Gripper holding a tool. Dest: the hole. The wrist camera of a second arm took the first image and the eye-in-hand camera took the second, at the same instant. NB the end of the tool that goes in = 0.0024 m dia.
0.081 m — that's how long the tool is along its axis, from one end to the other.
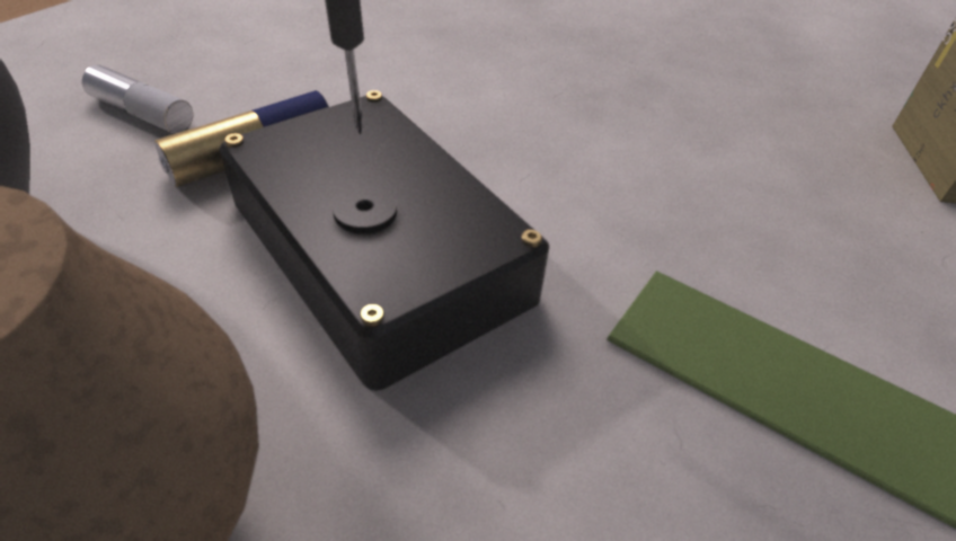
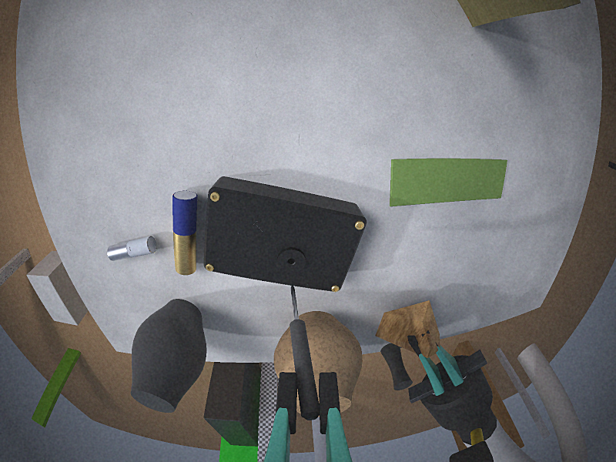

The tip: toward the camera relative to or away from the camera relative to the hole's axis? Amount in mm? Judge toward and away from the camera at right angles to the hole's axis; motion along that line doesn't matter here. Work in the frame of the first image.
Away, 0.6 mm

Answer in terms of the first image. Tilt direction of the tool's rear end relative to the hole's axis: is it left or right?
Left

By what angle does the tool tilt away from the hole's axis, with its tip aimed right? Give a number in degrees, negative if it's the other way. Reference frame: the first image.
2

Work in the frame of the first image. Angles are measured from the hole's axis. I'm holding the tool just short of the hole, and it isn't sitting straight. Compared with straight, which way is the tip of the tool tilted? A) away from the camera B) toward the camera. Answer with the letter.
A

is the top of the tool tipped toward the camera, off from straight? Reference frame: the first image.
yes

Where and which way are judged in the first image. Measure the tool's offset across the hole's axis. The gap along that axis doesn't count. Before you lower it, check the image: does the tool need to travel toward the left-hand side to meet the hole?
Yes

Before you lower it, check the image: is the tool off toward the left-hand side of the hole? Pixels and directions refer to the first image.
No
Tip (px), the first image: (360, 134)
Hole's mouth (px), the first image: (364, 205)
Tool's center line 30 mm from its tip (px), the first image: (347, 38)
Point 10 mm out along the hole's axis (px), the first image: (362, 179)
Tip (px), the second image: (292, 284)
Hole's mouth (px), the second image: (291, 261)
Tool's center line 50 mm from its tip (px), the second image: (302, 357)
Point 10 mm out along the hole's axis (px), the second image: (291, 270)
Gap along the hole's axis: 25.3 mm
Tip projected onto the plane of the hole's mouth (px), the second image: (291, 260)
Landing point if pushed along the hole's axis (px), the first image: (366, 204)

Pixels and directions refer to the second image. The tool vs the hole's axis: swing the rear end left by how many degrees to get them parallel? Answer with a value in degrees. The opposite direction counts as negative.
4
